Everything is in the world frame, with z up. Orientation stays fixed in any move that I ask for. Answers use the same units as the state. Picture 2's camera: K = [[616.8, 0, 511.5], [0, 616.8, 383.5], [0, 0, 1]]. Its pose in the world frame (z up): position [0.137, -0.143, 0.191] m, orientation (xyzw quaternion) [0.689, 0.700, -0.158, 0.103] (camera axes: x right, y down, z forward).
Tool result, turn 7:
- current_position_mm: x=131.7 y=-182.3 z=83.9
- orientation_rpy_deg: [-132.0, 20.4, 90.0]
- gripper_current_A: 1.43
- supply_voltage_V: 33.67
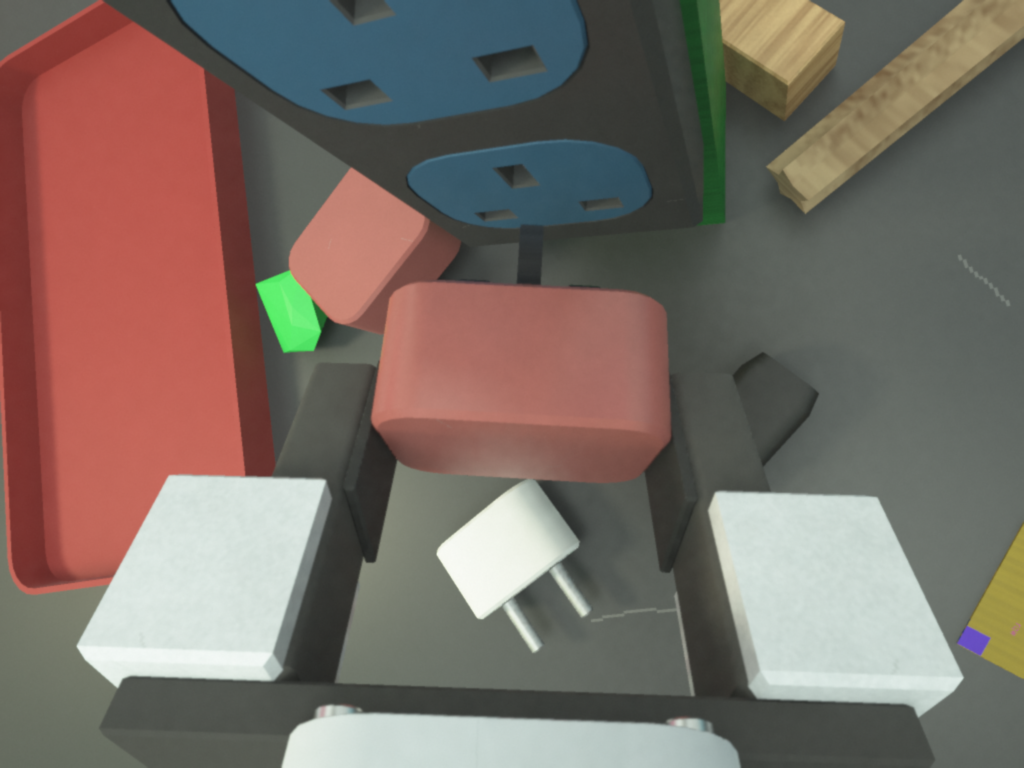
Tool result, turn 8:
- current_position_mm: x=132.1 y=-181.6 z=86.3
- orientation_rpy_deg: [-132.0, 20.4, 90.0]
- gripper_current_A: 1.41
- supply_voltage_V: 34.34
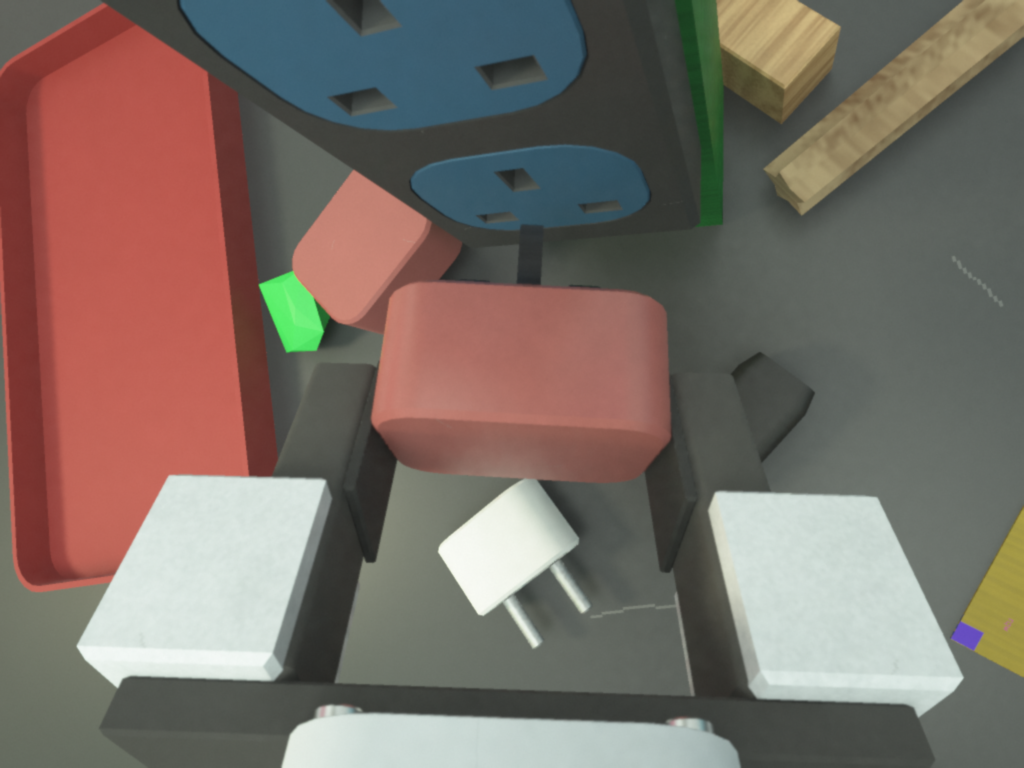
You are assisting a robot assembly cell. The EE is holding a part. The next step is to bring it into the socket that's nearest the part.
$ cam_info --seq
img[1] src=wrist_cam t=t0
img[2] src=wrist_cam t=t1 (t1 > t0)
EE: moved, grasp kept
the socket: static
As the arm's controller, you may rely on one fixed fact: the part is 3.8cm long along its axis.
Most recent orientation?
[-132.0, 20.4, 90.0]
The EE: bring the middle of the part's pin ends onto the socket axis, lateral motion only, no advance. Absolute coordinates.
x=132.1 y=-181.6 z=86.6
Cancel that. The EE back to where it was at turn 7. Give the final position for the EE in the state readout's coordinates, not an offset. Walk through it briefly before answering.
Now at x=132.1 y=-181.6 z=86.3
Move by x=-0.4 y=-0.7 z=-2.4
x: 132.1 - 0.4 = 131.7
y: -181.6 - 0.7 = -182.3
z: 86.3 - 2.4 = 83.9
Answer: x=131.7 y=-182.3 z=83.9
